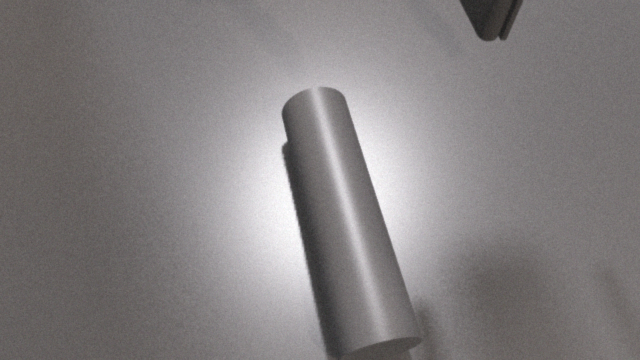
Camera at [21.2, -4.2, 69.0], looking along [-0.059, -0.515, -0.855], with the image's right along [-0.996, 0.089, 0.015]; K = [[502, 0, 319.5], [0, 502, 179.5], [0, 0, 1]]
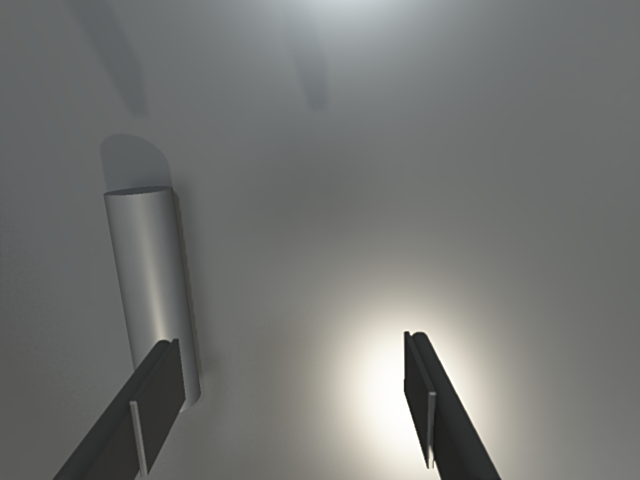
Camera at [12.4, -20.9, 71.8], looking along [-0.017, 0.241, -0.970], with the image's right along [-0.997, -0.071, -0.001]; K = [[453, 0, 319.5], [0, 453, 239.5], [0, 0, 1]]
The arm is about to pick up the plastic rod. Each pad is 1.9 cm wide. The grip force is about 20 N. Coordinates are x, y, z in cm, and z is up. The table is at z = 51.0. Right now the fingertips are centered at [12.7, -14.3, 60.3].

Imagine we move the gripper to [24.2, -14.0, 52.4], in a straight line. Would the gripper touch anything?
Yes.
